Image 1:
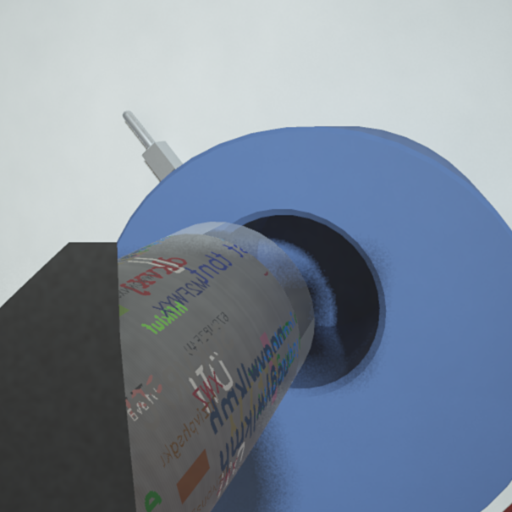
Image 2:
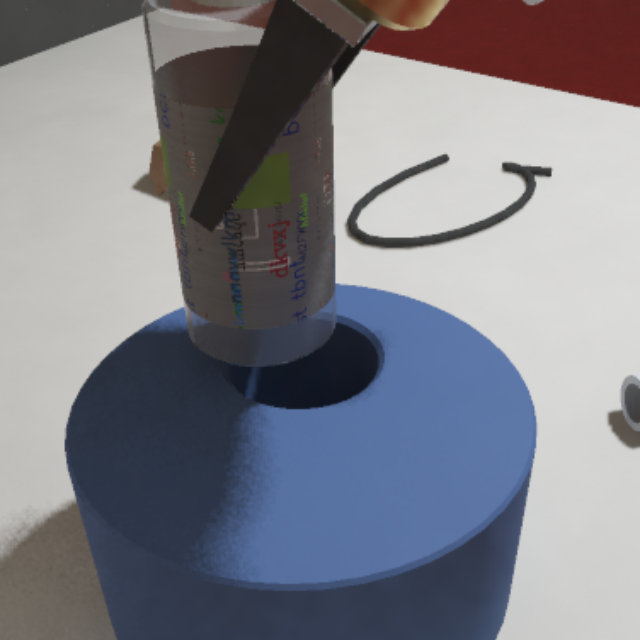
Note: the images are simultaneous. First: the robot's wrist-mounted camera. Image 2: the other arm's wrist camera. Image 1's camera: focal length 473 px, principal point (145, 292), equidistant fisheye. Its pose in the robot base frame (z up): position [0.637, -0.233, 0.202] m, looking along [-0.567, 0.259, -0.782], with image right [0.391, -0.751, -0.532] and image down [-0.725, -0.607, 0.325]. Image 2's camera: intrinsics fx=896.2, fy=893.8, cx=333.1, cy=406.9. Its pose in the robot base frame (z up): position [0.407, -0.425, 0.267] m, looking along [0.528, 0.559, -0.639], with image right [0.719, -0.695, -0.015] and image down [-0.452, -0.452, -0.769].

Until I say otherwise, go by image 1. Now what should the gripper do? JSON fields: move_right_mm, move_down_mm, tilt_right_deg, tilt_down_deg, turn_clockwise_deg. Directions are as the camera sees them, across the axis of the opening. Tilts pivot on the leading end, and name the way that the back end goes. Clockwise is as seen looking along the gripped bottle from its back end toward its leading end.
{"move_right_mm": 14.5, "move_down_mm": 0.0, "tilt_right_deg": 0, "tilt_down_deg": 0, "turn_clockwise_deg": 0}

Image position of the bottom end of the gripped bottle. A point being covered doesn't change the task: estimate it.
(226, 311)

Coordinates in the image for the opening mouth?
(285, 309)

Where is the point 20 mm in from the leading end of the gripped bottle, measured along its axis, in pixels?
(194, 340)

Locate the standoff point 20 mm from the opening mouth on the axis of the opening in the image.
(263, 337)

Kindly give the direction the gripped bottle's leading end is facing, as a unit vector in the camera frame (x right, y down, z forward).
[0.53, -0.32, 0.78]

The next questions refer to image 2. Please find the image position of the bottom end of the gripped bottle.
(262, 325)

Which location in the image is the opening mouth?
(302, 356)

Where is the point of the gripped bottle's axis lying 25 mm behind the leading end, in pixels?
(257, 264)

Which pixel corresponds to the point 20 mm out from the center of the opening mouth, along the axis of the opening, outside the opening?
(300, 309)

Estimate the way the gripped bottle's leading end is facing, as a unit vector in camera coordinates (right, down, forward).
[0.01, 0.77, 0.64]

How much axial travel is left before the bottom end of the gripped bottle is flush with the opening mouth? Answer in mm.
10.2 mm

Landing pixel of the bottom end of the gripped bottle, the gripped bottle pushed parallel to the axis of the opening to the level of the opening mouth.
(264, 349)

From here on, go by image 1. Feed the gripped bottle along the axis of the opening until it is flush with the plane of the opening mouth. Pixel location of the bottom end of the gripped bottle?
(239, 299)
